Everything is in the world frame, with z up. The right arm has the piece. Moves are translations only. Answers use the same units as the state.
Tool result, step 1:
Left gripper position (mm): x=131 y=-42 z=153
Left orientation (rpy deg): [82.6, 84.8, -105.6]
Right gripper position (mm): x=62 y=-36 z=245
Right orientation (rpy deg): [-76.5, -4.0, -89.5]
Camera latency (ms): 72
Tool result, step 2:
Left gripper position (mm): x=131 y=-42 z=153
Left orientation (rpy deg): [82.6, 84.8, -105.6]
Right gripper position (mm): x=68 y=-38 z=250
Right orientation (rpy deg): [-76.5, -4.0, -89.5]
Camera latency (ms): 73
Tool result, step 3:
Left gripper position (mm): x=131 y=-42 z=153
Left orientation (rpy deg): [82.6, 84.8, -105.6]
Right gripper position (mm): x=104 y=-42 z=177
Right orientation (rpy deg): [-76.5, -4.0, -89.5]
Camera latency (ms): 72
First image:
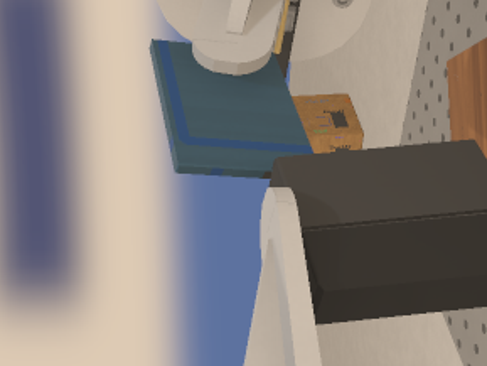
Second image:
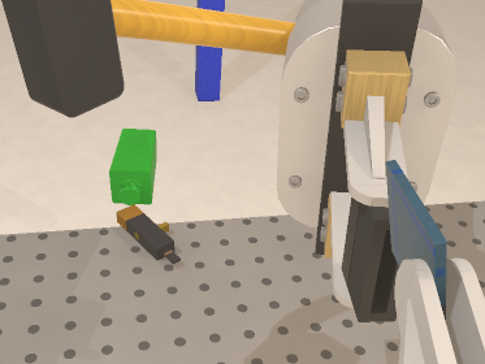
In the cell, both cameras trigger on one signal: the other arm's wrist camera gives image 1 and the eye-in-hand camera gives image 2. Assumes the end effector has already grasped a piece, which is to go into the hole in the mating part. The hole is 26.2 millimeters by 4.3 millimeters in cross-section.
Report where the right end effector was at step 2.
x=68 y=-38 z=250
